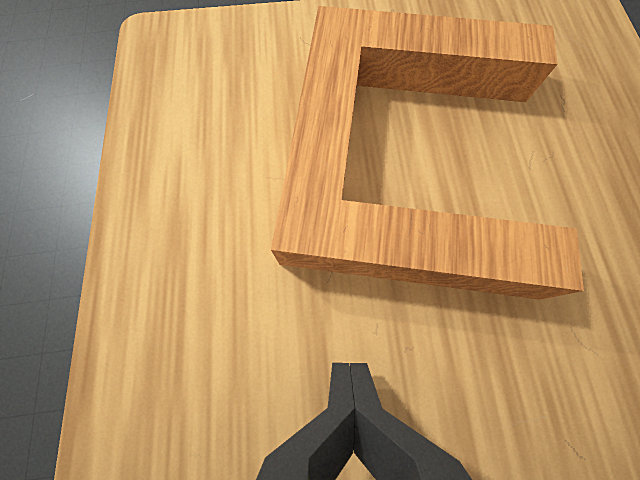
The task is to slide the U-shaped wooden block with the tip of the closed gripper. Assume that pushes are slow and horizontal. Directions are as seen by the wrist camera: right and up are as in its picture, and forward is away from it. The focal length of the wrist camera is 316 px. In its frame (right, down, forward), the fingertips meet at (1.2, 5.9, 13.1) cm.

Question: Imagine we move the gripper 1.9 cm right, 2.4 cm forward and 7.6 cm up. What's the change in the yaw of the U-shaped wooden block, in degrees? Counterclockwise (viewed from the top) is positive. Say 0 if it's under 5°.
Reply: 0

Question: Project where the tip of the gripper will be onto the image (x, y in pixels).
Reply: (382, 205)
